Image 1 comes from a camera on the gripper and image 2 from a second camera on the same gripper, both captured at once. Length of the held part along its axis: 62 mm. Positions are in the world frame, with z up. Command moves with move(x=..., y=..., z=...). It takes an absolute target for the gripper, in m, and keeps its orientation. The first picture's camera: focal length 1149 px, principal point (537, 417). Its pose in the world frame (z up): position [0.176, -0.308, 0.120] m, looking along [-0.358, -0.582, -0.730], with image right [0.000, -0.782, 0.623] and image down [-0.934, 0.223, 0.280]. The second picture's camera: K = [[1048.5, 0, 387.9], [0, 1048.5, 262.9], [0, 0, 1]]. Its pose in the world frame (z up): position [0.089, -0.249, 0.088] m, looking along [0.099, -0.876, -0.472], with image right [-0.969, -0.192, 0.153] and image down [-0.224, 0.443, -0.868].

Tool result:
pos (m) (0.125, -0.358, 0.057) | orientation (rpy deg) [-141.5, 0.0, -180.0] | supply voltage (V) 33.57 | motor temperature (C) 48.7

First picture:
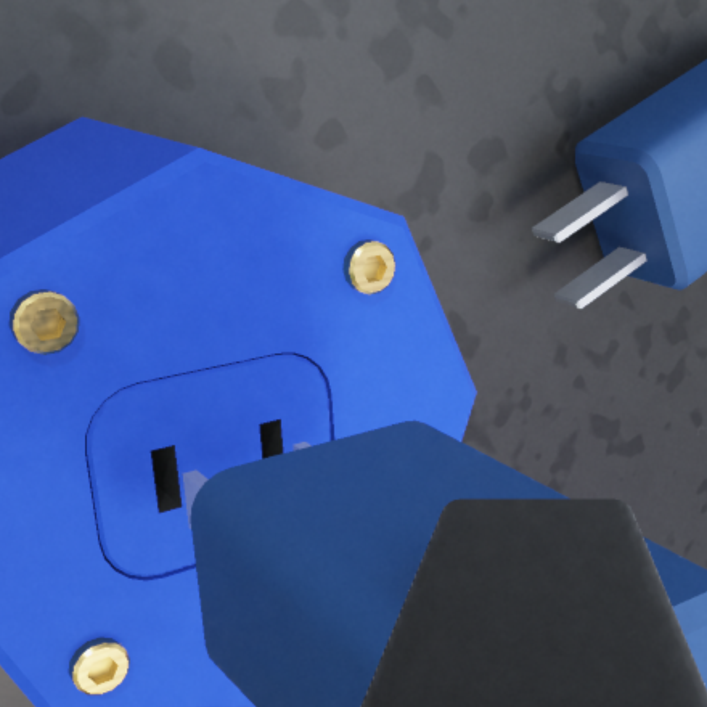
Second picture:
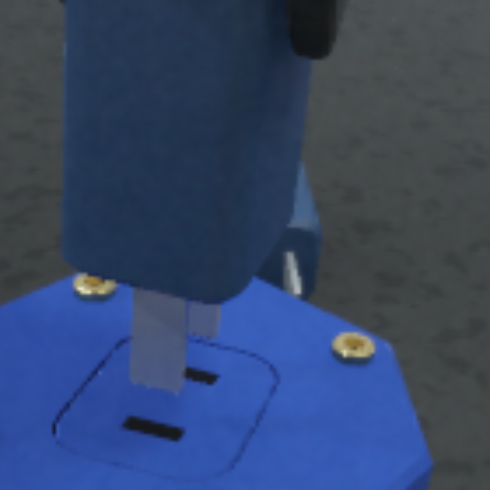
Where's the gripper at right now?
(0.125, -0.358, 0.057)

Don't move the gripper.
move(x=0.125, y=-0.358, z=0.057)
